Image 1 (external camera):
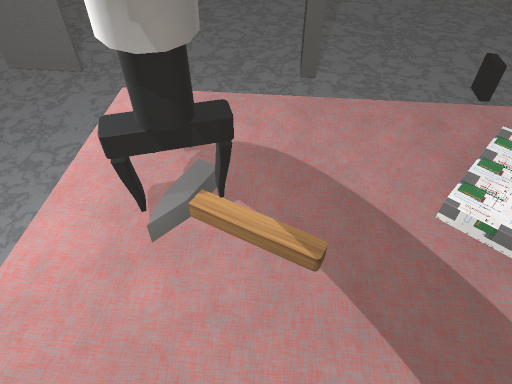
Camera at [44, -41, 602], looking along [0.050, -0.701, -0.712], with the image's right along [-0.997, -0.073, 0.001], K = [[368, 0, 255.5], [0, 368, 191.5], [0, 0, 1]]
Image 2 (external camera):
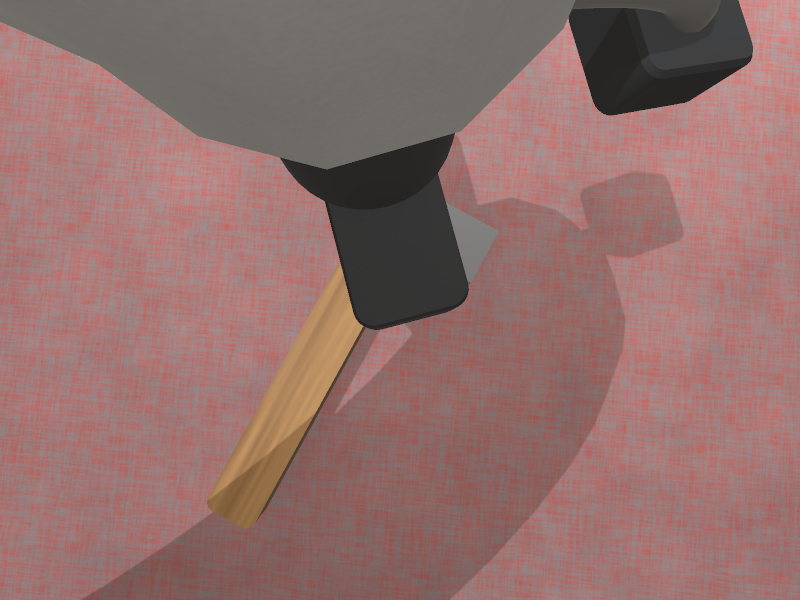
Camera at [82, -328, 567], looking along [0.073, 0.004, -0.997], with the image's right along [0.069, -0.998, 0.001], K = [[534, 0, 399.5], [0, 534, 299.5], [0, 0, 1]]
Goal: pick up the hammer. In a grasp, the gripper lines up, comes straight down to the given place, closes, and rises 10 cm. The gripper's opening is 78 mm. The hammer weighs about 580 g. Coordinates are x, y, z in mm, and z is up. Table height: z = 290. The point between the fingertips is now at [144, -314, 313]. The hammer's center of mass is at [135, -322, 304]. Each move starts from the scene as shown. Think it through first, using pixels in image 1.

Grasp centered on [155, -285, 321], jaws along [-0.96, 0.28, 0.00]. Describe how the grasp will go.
Open fingertips: [132, 201] and [199, 221]
Their height above the table: 31 mm
Way in: clear.
Between the pads: nothing. They close 2 mm short of it.
Answer: The fingers miss it, and close on air.

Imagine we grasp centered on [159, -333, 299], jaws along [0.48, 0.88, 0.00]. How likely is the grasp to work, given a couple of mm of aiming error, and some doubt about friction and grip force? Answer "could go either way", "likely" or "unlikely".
Open fingertips: [150, 213] and [195, 172]
Their height above the table: 9 mm
Way in: a finger hits the hammer at [204, 162].
Answer: unlikely
